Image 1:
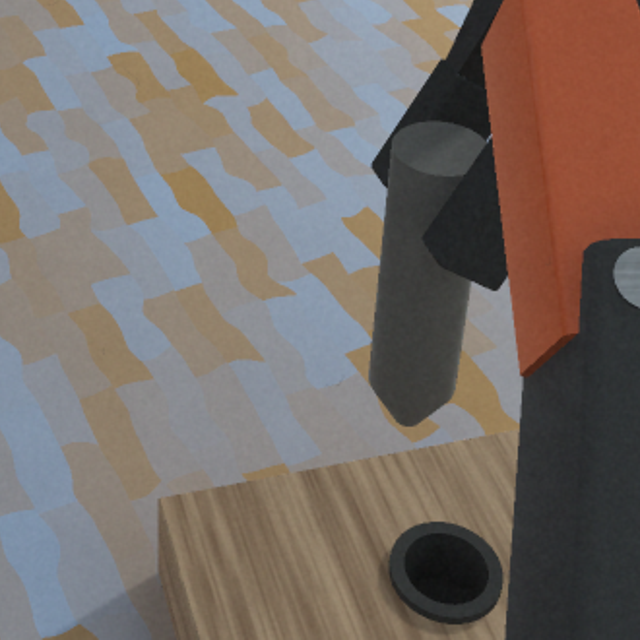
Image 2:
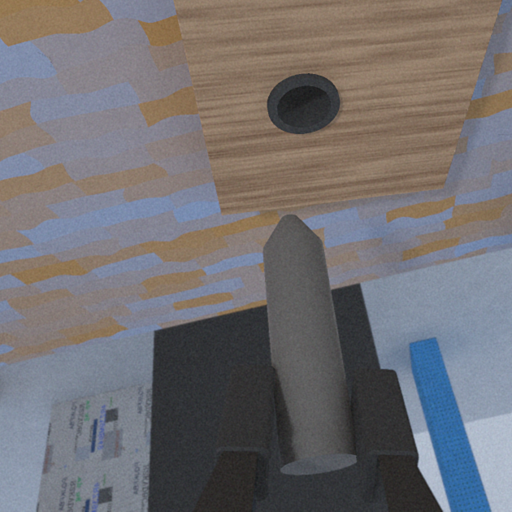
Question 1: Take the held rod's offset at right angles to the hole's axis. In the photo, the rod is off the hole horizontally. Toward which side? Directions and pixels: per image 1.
The left side
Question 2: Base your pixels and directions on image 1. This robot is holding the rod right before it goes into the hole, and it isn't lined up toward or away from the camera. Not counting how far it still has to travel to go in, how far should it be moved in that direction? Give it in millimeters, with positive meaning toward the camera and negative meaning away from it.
+4.5 mm
